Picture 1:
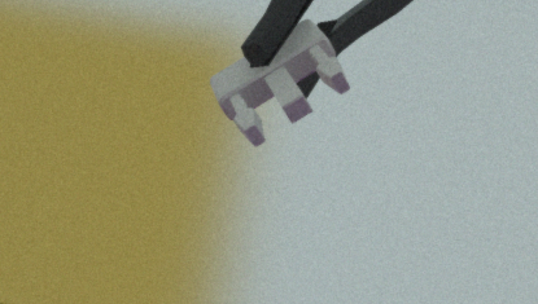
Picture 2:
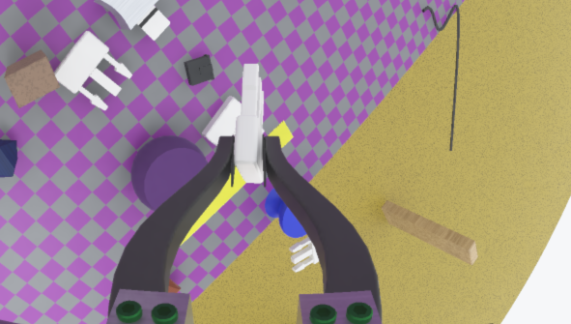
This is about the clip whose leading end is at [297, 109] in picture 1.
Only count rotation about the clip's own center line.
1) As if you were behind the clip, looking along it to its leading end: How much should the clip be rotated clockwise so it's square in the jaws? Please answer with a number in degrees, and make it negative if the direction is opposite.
5.6

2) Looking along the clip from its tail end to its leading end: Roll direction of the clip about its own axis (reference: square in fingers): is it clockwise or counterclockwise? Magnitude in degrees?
Counterclockwise, 5.6°

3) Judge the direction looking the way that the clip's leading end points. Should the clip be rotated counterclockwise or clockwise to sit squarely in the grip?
Clockwise

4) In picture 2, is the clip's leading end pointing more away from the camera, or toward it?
Away
